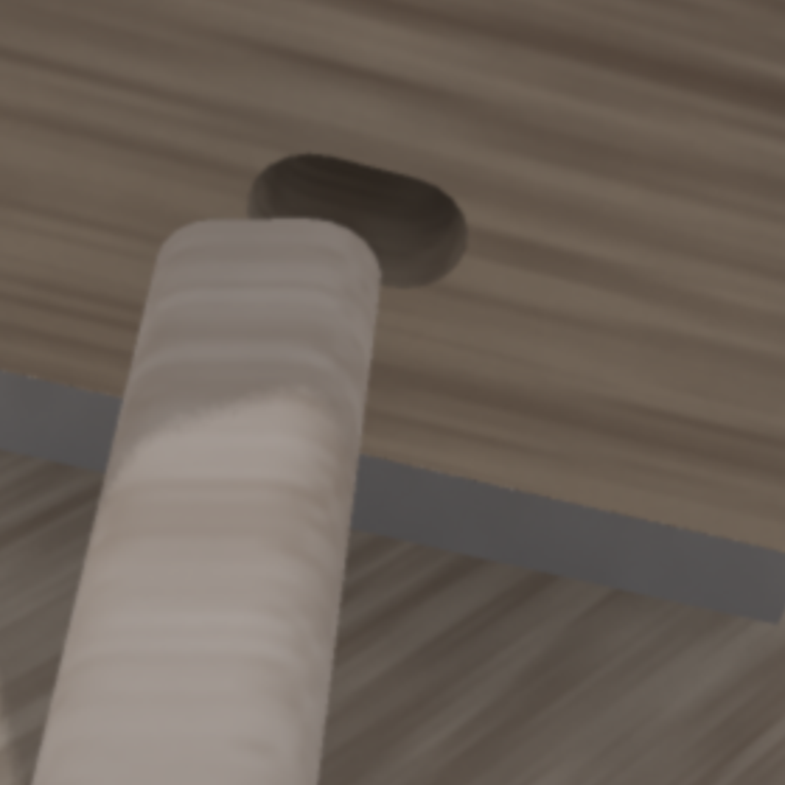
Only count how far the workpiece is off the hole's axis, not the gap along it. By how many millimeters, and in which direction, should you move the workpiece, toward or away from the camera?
2.8 mm away from the camera

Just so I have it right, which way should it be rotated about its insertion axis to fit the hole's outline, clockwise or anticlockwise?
Clockwise

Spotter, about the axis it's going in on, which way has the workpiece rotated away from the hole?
Counterclockwise

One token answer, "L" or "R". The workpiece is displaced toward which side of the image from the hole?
L

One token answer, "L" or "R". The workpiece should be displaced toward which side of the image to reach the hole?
R

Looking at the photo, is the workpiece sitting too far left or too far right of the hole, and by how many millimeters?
Too far left, 5.2 mm
